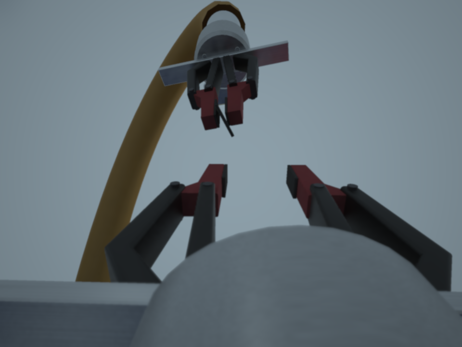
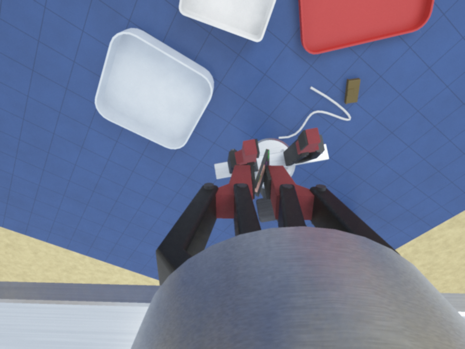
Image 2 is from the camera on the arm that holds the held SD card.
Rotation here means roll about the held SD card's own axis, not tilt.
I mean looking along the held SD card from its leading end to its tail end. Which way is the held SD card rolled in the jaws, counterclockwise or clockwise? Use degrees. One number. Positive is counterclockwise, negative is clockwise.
+18.5
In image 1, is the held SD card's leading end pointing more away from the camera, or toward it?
toward
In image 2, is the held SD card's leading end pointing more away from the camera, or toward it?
away
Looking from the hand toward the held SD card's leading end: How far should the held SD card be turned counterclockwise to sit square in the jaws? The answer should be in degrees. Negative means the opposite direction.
+18.5
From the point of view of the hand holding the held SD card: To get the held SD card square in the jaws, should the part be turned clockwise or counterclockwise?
counterclockwise
